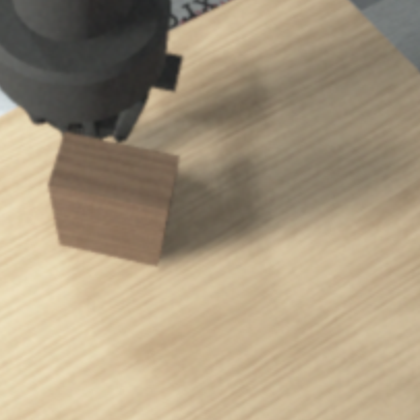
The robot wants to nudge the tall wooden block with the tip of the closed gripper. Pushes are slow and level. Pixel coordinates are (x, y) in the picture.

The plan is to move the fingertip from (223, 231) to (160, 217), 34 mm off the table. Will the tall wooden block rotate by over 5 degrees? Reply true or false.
false
